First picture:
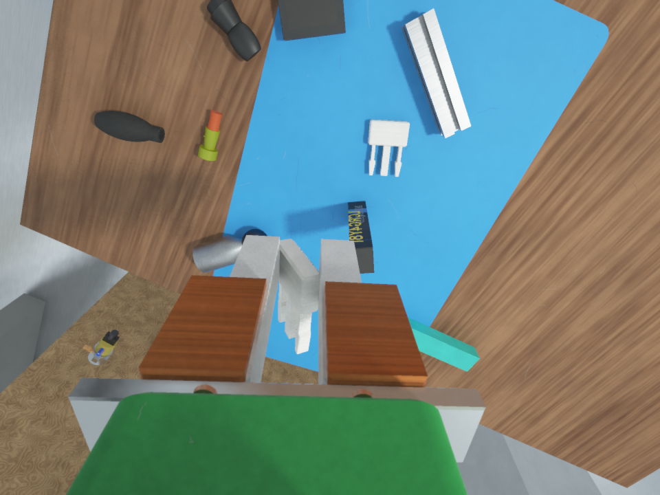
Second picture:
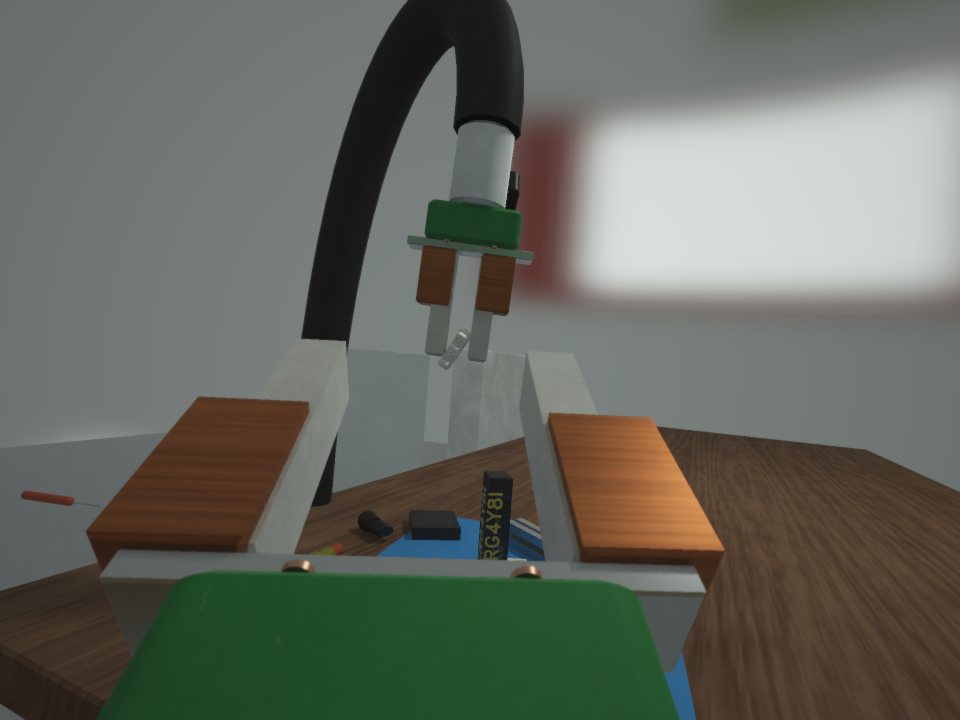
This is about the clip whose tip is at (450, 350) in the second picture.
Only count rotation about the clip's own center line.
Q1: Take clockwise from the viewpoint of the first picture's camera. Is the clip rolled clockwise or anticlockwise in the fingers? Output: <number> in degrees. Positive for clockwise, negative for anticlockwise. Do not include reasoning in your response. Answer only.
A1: -26.1
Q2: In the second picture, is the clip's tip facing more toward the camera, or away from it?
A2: toward
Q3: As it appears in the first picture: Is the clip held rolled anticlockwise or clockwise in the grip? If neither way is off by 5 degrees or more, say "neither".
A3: anticlockwise
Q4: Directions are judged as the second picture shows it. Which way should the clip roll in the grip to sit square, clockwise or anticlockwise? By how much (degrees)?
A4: anticlockwise, 26.1 degrees
